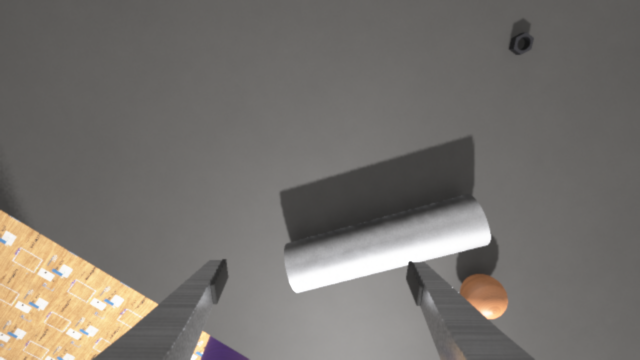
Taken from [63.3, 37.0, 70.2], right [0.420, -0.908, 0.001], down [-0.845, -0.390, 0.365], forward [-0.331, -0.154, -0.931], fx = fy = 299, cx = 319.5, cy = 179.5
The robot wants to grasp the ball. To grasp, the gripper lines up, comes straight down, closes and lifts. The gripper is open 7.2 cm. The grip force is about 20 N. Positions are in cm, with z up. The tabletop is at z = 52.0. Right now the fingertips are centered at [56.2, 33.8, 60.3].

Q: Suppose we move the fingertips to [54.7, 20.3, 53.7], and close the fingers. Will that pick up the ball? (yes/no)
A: yes

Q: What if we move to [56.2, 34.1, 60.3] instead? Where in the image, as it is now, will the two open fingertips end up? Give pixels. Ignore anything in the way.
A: [220, 265] and [400, 267]

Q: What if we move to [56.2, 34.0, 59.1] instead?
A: [230, 249] and [395, 250]
